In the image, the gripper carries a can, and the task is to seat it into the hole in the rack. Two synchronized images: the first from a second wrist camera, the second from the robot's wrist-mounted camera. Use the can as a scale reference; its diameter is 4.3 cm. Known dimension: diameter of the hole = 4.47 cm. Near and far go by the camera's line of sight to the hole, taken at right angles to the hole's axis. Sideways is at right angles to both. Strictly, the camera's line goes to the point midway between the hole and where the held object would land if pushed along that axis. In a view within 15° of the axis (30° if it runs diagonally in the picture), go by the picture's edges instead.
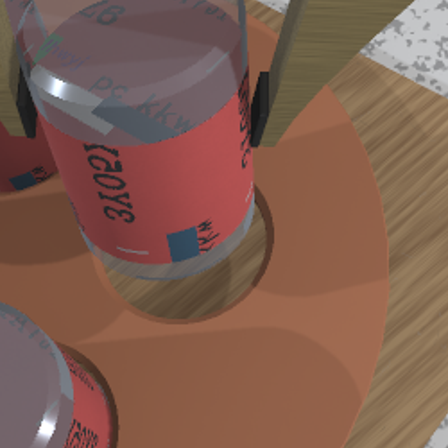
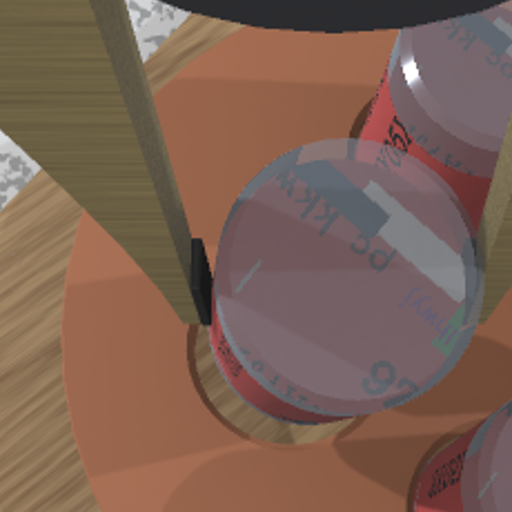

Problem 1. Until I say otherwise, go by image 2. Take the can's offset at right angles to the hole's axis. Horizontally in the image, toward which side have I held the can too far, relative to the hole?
The right.
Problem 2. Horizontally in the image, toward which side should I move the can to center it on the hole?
The left.
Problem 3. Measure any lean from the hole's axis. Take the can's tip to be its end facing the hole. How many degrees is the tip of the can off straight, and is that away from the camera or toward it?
12°, away from the camera
